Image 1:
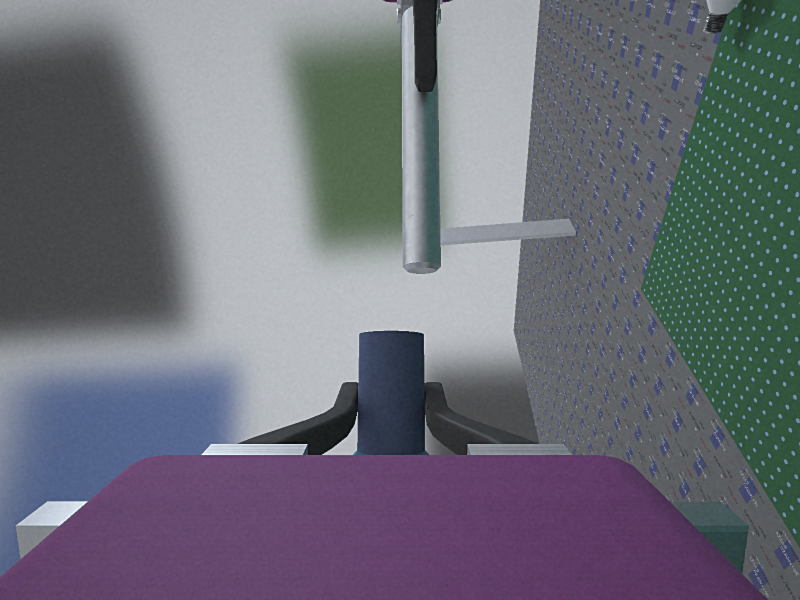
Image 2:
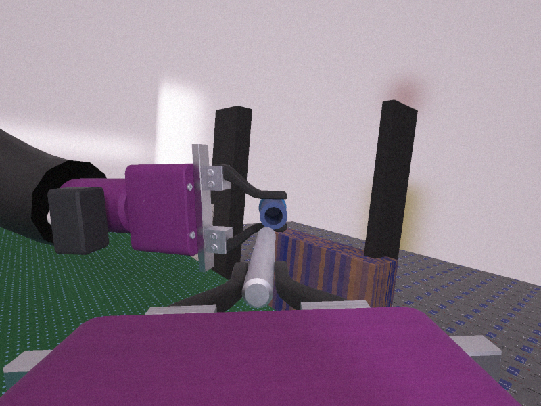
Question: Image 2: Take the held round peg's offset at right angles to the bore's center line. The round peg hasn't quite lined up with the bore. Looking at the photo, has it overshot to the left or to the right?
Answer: It has overshot to the left.

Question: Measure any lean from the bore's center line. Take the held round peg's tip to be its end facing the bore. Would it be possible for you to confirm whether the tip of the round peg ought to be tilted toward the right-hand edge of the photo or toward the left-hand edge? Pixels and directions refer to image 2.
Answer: It ought to be tilted toward the left-hand edge.

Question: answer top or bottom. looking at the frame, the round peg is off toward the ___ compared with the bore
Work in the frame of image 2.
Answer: bottom

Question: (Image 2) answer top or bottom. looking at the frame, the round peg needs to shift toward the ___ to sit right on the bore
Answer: top

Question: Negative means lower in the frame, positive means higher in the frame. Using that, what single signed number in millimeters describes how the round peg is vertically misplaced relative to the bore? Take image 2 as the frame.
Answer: -8.0 mm
